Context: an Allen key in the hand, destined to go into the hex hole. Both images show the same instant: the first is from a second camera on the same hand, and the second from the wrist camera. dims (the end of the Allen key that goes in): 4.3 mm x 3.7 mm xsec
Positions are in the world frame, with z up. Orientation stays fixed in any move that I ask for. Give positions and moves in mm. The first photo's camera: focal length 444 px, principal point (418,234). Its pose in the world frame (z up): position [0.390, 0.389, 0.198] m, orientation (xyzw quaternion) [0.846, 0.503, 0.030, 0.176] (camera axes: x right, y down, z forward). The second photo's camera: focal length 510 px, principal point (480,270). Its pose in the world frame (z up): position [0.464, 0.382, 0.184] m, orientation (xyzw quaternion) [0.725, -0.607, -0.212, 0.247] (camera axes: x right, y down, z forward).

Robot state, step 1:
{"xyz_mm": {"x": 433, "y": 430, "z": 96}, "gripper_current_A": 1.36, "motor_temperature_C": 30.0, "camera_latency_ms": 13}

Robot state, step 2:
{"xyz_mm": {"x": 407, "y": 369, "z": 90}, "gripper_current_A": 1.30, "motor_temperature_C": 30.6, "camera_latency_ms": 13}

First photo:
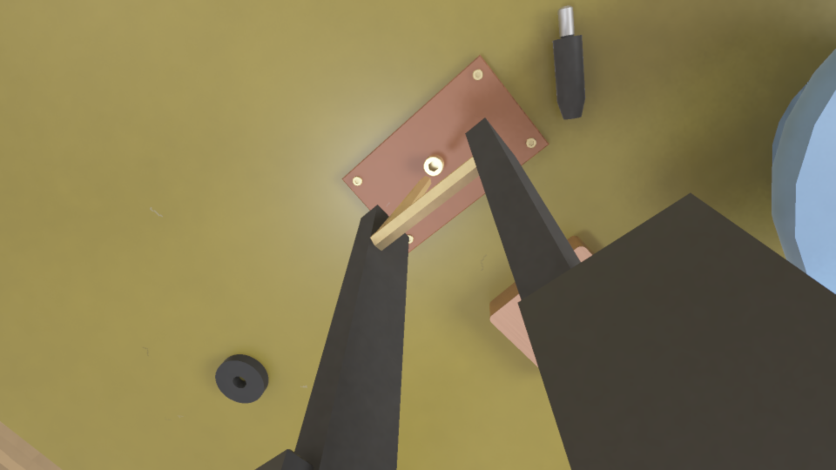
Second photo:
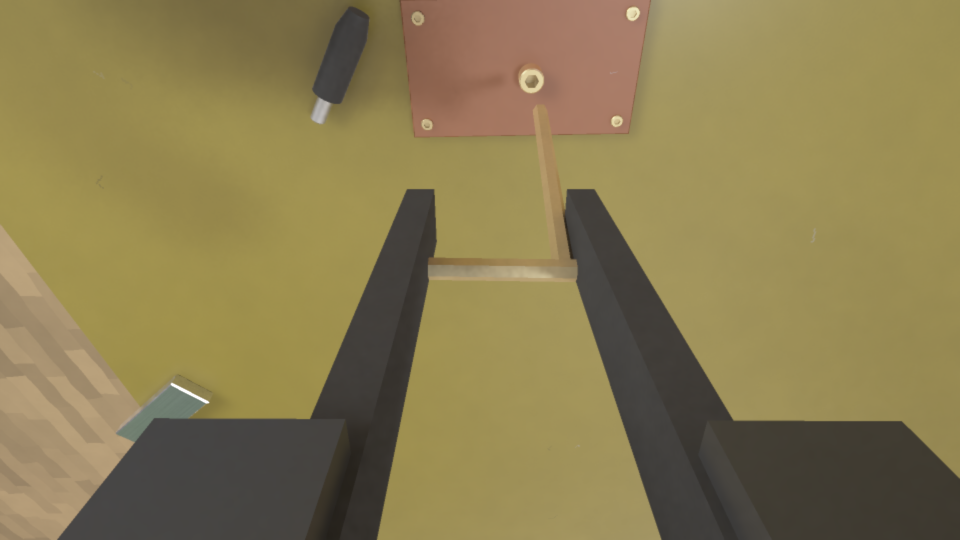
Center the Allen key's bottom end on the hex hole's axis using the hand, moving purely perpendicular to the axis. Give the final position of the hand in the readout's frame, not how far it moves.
{"x": 407, "y": 369, "z": 90}

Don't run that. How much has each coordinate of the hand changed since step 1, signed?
{"x": -26, "y": -61, "z": -6}

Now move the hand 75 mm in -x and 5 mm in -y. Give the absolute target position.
{"x": 332, "y": 364, "z": 90}
